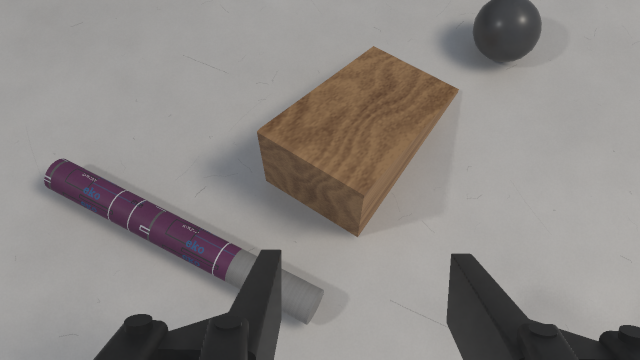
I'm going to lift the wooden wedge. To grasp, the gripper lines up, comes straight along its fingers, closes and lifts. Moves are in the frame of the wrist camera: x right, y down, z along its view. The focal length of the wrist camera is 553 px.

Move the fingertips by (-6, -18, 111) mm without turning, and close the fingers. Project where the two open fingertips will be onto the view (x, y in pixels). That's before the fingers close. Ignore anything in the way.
(285, 198) and (378, 200)

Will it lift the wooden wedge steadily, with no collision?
No
